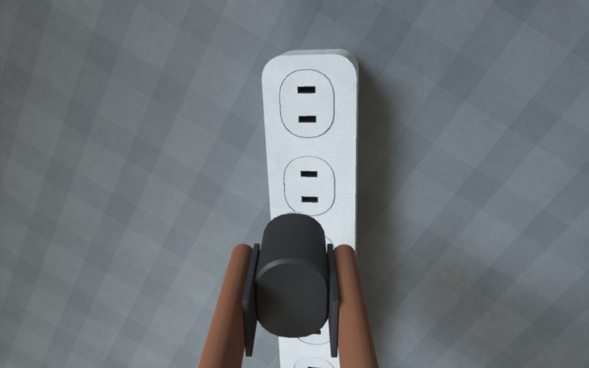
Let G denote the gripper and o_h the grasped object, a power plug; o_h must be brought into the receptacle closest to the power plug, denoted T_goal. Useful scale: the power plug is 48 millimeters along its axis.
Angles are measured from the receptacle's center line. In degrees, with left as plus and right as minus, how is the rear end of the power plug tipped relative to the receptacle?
-8°
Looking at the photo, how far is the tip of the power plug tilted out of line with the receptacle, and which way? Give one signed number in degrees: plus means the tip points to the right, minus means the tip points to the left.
-8°
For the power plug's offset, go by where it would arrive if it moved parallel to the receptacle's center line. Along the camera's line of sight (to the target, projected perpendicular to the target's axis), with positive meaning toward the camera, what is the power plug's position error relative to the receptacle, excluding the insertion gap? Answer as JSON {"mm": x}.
{"mm": -5.6}
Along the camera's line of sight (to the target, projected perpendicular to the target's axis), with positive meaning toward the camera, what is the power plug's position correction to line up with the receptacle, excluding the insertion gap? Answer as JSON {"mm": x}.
{"mm": 5.6}
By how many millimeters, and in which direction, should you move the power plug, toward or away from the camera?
5.6 mm toward the camera
